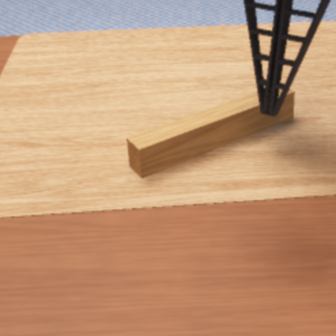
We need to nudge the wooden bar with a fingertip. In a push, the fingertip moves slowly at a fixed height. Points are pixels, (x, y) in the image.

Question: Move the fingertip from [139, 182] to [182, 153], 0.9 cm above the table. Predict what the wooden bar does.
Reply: It slides along with almost no turn.
